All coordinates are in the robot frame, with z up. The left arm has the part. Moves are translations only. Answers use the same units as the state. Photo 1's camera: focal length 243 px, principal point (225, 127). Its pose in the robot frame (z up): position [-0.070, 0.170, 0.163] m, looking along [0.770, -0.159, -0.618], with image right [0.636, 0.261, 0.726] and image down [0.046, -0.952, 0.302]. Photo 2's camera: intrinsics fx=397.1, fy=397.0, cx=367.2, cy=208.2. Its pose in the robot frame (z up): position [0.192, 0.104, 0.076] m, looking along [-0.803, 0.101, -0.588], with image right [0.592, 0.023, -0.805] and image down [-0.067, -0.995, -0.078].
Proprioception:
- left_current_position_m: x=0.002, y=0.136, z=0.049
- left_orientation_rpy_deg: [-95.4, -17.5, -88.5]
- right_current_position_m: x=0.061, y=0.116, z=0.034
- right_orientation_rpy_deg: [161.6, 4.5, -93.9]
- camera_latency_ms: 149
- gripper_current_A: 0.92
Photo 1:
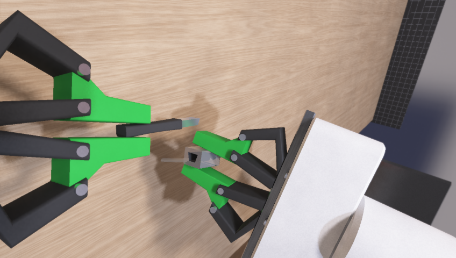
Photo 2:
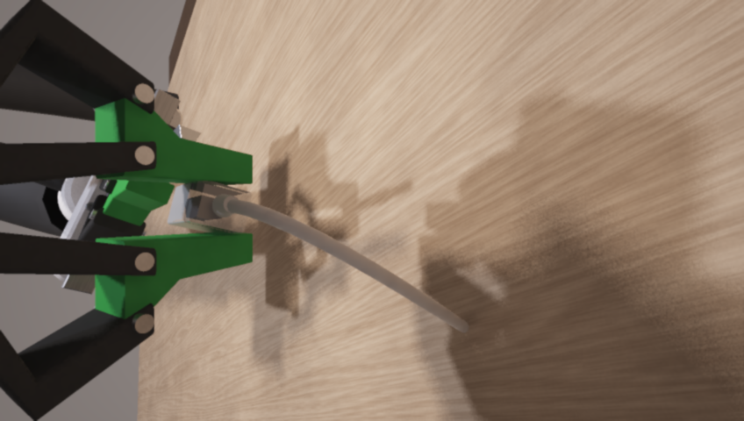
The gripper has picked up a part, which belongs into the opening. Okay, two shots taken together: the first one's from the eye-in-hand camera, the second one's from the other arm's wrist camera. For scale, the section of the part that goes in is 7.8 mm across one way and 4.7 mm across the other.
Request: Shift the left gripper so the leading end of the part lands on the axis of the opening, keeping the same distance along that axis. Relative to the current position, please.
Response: x=0.000, y=-0.028, z=-0.002
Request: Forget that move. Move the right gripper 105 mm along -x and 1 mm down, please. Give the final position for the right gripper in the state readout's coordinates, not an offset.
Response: x=-0.044, y=0.116, z=0.033
